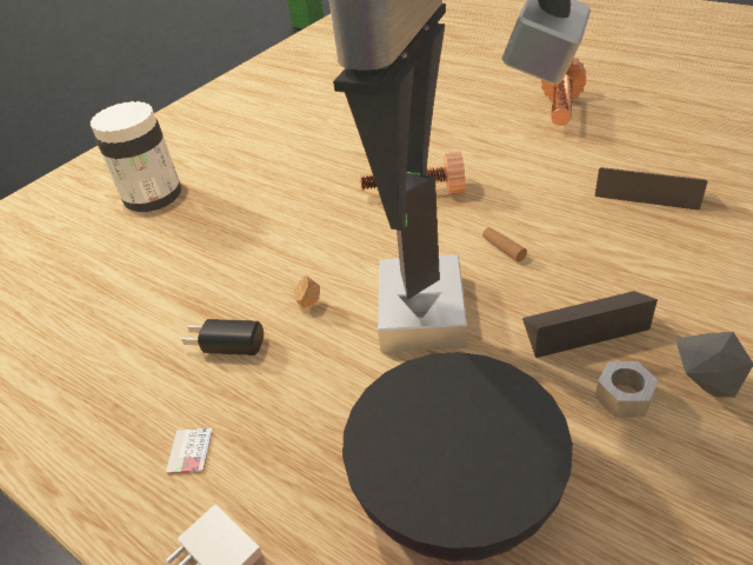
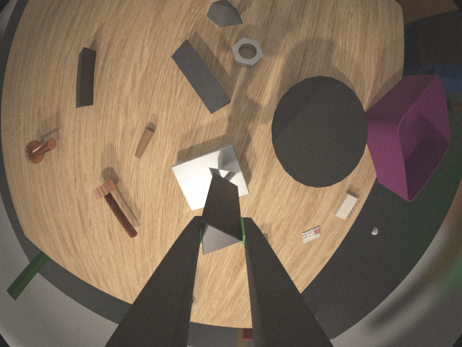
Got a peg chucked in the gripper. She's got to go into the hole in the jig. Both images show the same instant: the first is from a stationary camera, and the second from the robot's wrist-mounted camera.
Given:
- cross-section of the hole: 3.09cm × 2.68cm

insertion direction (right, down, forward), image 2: [-0.01, -0.33, 0.94]
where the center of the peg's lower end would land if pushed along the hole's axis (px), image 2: (222, 179)
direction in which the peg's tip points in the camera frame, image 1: [0.10, 0.74, 0.66]
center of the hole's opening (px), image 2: (221, 177)

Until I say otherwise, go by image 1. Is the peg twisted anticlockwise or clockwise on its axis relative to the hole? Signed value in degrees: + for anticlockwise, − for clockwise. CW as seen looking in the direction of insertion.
-21.4

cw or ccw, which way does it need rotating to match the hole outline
ccw
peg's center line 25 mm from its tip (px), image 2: (220, 195)

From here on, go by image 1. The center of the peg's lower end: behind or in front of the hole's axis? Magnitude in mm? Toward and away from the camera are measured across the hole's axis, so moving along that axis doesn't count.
0.0 mm

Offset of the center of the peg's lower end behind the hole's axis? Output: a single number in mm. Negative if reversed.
0.0
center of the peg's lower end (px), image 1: (415, 284)
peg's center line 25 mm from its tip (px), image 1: (413, 257)
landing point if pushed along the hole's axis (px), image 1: (417, 302)
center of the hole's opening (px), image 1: (420, 302)
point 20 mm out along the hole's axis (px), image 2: (220, 184)

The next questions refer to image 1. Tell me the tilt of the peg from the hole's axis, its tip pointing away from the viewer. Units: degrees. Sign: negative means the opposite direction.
0.0
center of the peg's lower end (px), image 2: (221, 185)
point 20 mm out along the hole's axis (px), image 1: (418, 282)

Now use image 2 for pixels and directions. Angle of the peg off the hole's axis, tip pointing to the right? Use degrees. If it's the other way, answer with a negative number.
0.0
